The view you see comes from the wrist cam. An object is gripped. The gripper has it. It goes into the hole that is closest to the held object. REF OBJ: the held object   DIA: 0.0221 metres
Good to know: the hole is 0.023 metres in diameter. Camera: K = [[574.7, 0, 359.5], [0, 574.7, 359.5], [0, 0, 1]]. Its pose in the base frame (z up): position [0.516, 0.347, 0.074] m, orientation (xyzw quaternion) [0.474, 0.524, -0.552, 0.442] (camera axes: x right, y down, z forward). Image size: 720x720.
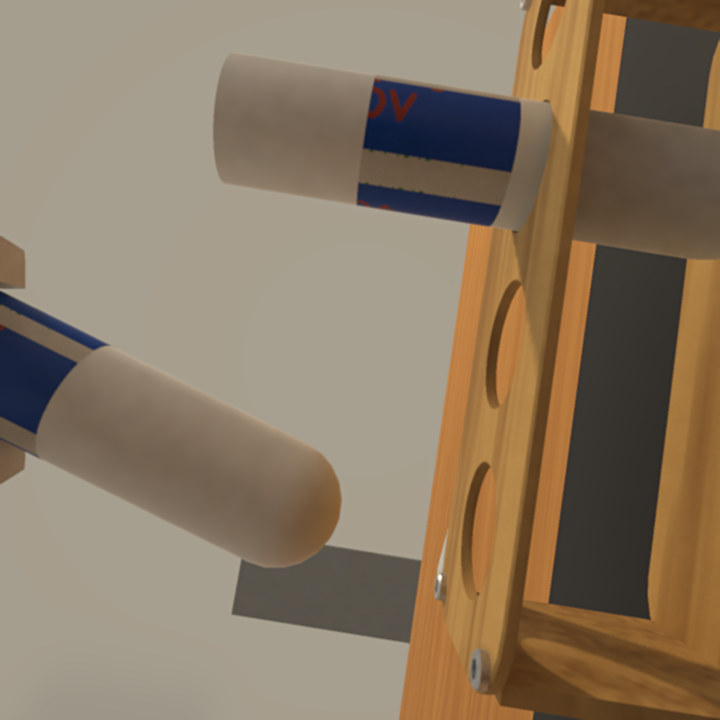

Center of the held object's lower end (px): [334, 528]
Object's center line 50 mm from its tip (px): [76, 400]
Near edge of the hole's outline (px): [494, 530]
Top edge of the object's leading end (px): [339, 516]
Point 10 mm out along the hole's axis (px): [419, 519]
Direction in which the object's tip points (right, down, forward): [0.90, 0.45, 0.00]
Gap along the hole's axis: 24.2 mm
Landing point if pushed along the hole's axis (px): [471, 550]
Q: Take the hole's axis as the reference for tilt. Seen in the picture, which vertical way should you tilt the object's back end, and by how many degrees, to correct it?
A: Down, 17°
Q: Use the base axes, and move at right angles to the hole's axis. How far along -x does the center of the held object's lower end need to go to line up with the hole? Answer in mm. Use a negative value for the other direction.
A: 4.2
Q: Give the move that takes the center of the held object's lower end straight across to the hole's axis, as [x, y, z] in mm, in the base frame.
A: [-4.2, 1.5, 0.0]
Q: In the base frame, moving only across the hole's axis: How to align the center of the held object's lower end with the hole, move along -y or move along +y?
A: +y
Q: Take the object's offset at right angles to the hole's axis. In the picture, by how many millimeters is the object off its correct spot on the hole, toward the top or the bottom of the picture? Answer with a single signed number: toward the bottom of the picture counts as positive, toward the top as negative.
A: +3.8 mm
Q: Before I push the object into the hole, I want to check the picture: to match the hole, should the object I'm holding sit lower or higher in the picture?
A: higher
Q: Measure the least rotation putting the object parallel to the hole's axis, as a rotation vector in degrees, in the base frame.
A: [1, 17, 0]
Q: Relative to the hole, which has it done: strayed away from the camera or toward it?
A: away
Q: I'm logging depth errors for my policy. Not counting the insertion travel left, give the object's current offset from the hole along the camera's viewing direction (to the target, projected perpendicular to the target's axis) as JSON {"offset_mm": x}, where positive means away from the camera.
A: {"offset_mm": 2.3}
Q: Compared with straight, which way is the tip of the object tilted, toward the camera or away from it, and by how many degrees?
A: Away from the camera, 5°
